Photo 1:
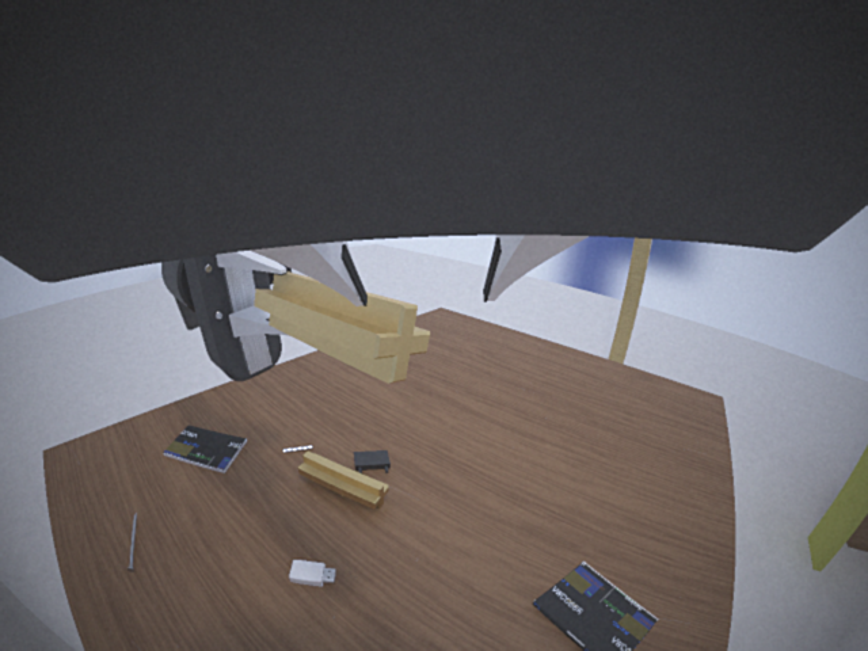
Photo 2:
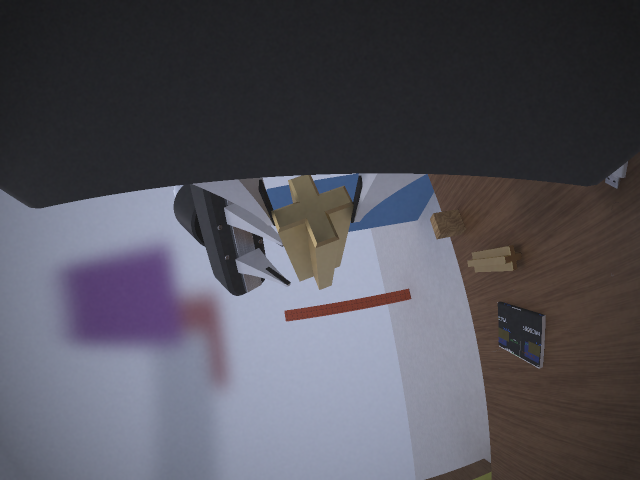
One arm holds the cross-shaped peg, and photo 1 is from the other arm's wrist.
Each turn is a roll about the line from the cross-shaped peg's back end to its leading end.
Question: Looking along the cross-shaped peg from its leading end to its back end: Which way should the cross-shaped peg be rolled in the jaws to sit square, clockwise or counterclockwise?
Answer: Counterclockwise

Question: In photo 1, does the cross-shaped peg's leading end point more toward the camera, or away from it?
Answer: Toward

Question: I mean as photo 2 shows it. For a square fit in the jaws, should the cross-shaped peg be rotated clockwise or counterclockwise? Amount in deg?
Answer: Clockwise, 19 deg

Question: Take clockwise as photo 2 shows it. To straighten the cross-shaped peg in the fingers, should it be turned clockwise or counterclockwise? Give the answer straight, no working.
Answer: Clockwise

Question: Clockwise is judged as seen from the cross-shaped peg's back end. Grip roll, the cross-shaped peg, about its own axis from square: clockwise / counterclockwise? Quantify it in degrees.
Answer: Counterclockwise, 19 deg
